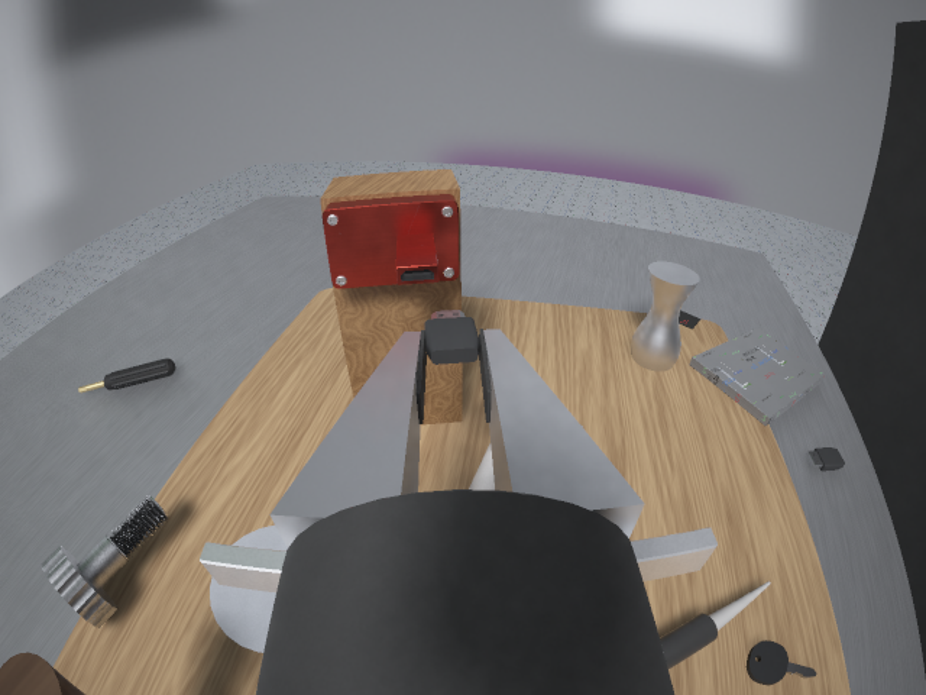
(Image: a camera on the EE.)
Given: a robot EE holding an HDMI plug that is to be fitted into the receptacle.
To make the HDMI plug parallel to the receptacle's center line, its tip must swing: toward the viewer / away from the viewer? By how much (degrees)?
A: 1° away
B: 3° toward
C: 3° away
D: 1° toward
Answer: B
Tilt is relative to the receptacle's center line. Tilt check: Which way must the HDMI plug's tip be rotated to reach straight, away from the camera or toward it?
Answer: The tip must be rotated 3° toward the camera.
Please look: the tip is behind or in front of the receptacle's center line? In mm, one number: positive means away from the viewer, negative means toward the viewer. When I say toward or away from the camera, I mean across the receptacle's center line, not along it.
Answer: 14.5
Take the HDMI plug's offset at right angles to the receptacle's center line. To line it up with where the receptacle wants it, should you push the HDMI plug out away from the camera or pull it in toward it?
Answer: Pull in
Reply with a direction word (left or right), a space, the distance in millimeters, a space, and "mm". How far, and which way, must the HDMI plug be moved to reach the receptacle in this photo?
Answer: left 10.6 mm
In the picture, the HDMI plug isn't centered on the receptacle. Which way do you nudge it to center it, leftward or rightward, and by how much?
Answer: Leftward, 10.6 mm
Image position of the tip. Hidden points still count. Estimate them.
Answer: (447, 314)
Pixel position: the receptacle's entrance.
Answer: (417, 275)
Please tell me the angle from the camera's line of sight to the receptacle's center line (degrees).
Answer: 26°
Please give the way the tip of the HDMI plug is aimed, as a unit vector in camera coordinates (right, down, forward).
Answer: [-0.11, -0.52, 0.85]
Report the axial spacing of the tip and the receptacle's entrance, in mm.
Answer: 11.9 mm
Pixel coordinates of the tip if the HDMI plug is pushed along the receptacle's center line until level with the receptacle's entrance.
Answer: (445, 301)
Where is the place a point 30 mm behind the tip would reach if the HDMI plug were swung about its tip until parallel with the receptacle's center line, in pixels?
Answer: (454, 356)
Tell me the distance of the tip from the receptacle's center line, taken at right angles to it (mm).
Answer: 18.0 mm
